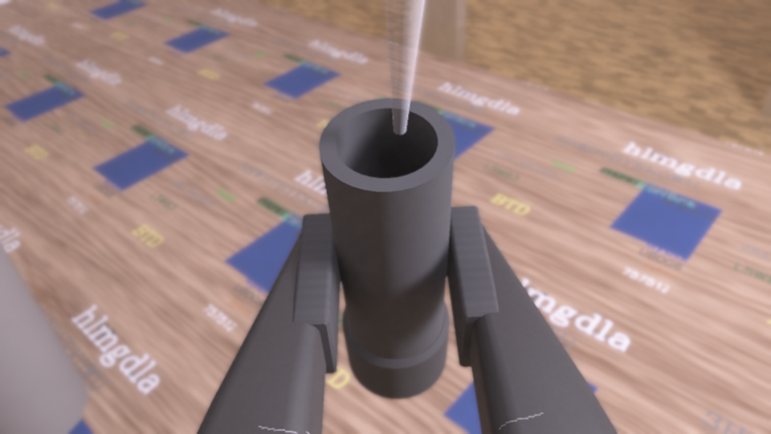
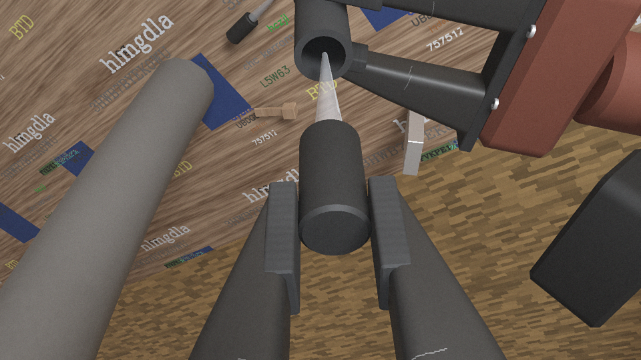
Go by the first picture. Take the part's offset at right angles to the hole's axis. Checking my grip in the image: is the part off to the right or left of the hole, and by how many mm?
Right, 2 mm
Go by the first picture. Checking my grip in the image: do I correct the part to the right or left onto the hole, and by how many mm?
Left, 2 mm
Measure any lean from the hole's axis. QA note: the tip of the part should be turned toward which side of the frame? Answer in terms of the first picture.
Right
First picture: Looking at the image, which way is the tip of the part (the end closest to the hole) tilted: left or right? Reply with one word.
left
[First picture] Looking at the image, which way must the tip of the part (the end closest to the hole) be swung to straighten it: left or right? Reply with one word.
right
